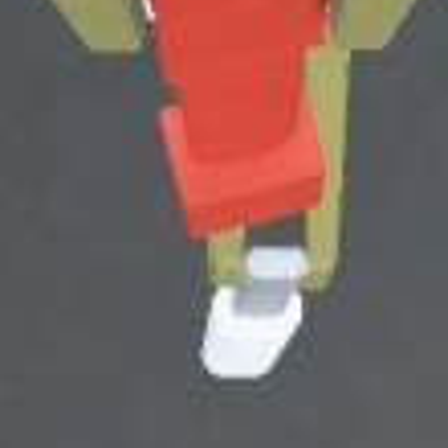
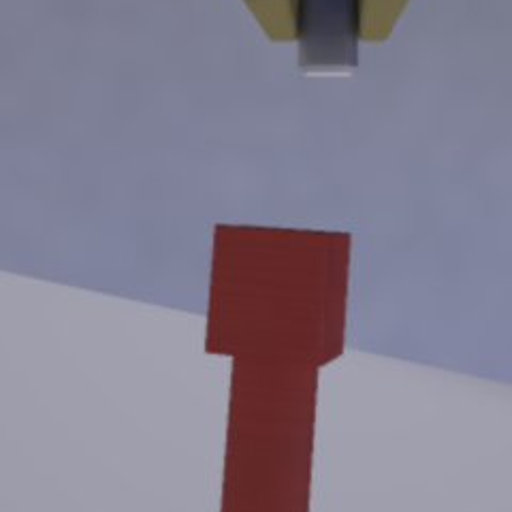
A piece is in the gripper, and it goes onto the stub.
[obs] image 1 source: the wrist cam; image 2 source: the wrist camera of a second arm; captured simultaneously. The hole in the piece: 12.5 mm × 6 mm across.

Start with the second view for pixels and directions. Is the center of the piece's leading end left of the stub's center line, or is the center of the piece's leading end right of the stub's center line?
left

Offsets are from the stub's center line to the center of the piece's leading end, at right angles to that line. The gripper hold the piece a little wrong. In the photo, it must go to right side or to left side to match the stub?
Right side

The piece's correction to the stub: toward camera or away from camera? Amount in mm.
Away from camera, 8 mm.

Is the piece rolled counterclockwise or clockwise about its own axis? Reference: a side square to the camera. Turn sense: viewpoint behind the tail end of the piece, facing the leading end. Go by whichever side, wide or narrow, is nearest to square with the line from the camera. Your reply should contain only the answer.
counterclockwise

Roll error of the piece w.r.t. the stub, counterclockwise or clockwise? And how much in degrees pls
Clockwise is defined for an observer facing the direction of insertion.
15 deg counterclockwise

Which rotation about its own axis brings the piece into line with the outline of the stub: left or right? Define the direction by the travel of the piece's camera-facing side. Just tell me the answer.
right

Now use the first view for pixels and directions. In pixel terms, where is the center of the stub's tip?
(278, 260)

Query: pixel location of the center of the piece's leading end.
(244, 178)

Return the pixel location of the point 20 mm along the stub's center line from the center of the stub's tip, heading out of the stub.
(287, 239)

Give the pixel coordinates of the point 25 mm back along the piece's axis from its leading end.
(243, 136)

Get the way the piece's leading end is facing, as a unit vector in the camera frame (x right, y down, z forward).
[0.01, 0.21, 0.98]

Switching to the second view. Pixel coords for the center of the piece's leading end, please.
(284, 228)

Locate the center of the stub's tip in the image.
(328, 74)

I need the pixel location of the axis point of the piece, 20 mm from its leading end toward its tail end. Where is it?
(276, 336)

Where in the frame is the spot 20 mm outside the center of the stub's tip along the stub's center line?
(328, 173)

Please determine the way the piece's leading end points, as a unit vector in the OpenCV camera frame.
[0.07, -0.99, 0.08]

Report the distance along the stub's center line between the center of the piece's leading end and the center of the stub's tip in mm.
31 mm

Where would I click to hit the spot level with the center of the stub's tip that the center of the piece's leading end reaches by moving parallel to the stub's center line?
(285, 66)

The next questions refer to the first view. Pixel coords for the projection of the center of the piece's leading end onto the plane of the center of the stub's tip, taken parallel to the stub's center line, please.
(235, 217)

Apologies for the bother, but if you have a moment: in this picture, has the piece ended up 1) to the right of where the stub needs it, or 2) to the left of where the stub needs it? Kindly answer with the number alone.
2
